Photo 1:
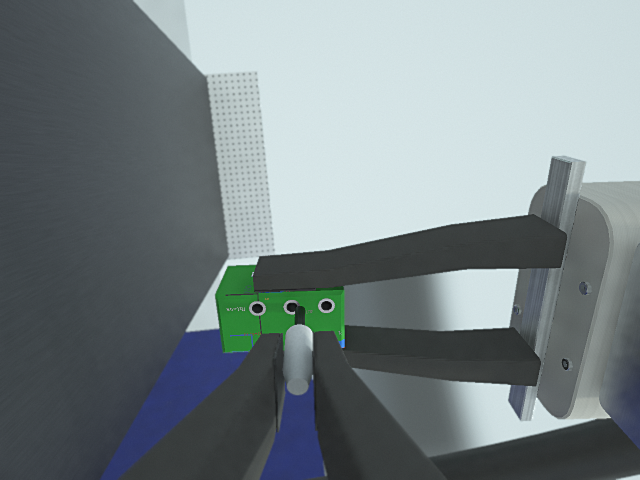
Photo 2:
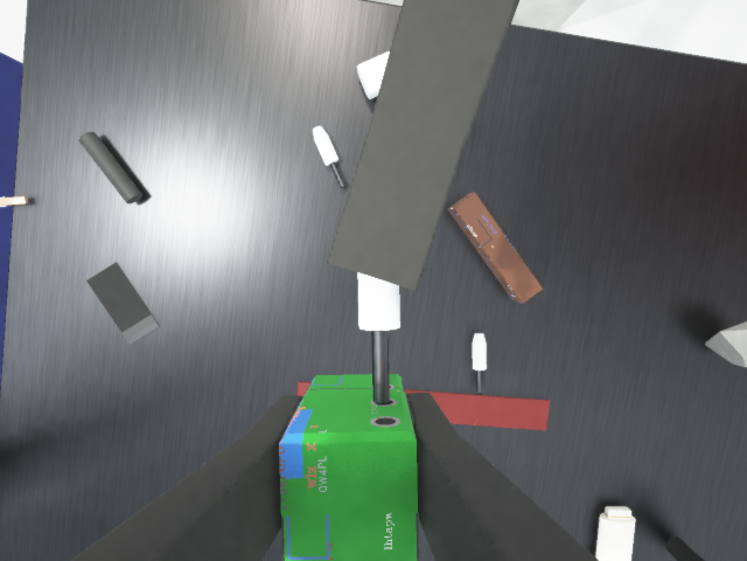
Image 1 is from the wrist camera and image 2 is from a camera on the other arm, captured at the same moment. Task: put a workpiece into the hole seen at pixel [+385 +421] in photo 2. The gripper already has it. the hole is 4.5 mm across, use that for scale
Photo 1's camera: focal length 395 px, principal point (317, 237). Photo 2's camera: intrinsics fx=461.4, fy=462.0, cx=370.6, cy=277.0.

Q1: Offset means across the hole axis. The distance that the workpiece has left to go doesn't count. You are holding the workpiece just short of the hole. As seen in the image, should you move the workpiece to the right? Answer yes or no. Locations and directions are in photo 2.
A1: Yes

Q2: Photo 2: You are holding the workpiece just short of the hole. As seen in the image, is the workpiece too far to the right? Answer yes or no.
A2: No

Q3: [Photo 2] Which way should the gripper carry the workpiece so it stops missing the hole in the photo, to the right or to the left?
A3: It should carry it to the right.

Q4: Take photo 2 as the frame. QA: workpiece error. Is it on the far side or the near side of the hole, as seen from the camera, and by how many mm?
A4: Far side, 10.4 mm

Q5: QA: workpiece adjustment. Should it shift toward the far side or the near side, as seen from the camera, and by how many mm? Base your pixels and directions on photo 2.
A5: Near side, 10.4 mm
